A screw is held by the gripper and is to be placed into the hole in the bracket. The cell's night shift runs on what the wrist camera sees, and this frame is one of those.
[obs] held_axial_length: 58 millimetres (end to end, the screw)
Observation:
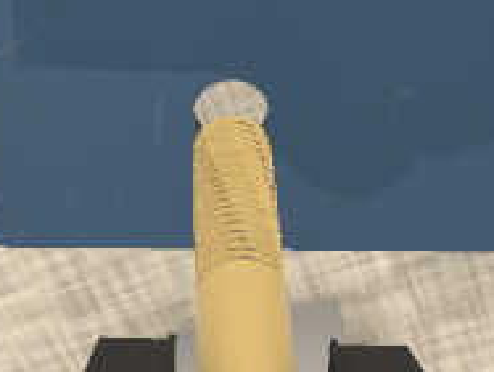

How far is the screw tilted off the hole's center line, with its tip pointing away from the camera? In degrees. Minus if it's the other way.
-7
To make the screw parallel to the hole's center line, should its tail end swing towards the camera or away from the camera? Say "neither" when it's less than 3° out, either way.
Towards
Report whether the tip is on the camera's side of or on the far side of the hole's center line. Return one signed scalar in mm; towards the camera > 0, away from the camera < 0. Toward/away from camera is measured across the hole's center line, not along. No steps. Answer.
0.2
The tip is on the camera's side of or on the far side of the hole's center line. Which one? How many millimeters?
0.2 mm to the camera's side
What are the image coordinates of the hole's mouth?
[231, 116]
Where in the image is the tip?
[231, 147]
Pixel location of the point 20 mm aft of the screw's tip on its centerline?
[238, 241]
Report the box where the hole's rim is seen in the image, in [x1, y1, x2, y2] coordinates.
[193, 80, 269, 150]
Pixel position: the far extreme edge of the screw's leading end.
[232, 178]
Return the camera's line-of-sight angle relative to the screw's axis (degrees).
32
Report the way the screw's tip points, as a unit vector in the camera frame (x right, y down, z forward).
[-0.01, -0.61, 0.79]
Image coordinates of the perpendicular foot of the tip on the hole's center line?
[231, 148]
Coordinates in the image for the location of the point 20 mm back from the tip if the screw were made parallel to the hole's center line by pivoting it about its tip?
[233, 222]
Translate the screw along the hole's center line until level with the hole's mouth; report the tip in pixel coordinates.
[231, 114]
